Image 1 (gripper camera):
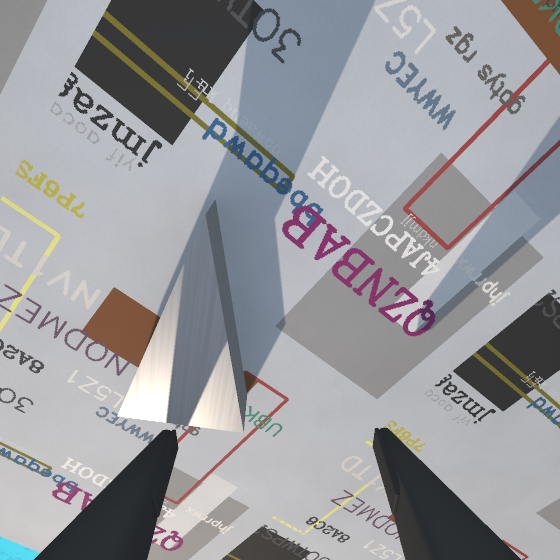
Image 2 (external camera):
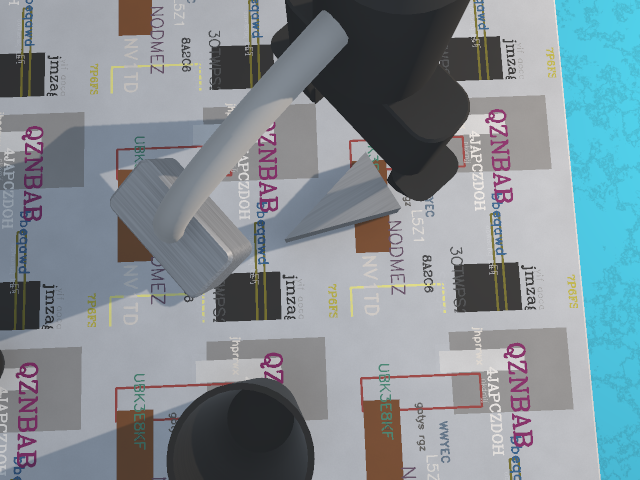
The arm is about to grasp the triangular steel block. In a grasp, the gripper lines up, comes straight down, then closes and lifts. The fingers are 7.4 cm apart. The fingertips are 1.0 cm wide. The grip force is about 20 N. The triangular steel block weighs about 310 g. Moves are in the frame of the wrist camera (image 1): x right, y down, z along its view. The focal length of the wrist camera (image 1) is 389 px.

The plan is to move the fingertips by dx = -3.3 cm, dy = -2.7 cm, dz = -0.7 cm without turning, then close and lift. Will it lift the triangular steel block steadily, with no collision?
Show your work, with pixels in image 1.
Open fingertips: (82, 371) and (287, 370)
Their height above the table: 1.7 cm
Way in: clear.
The fingers overlap it by 0.4 cm from their tips.
Width at the pads: 3.7 cm
Once gripped, the pads press on it about 15° from head-on.
Weight: about 310 g
Center of mass: (193, 348), 0.6 cm horizontally from the middle of where it's gripped
The pads can hold that.
Answer: Yes.

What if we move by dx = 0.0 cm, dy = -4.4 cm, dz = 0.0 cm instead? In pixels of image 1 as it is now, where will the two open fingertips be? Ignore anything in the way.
(177, 321) and (373, 320)

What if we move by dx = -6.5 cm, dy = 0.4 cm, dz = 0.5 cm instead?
(15, 442) and (205, 440)
